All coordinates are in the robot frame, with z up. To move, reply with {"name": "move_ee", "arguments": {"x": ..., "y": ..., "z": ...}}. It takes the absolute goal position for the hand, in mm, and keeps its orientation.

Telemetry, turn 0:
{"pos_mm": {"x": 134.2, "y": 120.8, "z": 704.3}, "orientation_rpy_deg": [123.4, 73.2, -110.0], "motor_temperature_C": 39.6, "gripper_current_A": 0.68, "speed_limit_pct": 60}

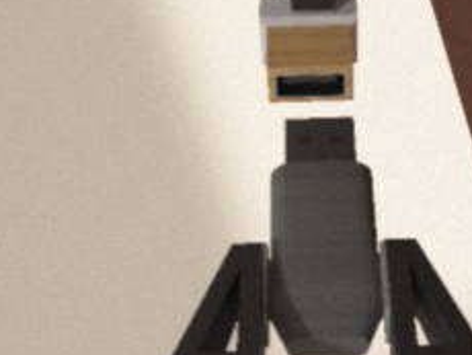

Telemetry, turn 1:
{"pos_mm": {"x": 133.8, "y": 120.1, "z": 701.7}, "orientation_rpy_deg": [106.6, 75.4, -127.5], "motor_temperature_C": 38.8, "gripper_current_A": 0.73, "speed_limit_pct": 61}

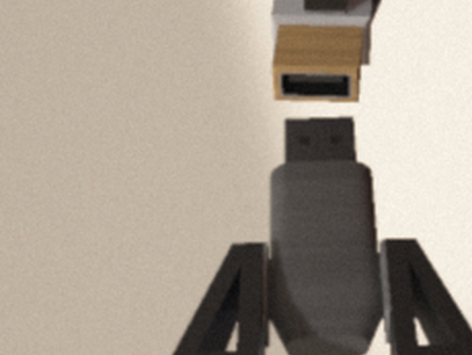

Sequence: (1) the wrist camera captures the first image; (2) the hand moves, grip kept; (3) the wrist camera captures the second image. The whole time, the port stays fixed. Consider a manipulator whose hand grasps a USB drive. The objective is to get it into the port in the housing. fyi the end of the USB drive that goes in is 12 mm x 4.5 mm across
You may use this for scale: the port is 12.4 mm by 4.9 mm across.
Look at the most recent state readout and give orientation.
[106.6, 75.4, -127.5]
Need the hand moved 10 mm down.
{"name": "move_ee", "arguments": {"x": 133.8, "y": 120.1, "z": 691.7}}
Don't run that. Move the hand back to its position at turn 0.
{"name": "move_ee", "arguments": {"x": 134.2, "y": 120.8, "z": 704.3}}
